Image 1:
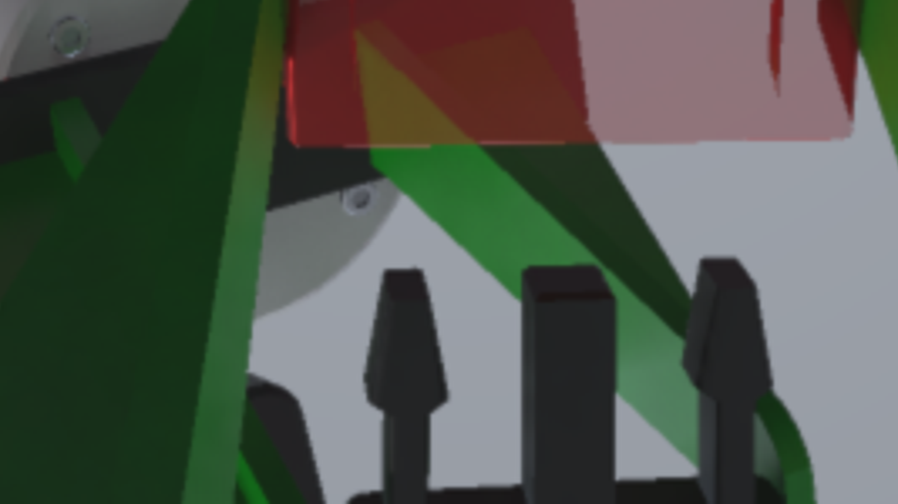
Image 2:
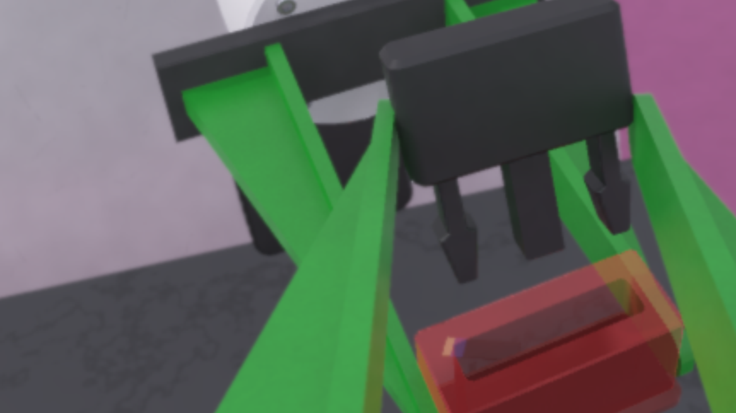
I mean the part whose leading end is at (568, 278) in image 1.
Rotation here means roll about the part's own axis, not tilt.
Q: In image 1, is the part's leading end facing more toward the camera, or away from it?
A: Toward
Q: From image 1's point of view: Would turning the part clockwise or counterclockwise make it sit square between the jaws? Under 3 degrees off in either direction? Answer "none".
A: Counterclockwise
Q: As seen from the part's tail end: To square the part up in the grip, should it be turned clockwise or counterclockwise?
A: Clockwise
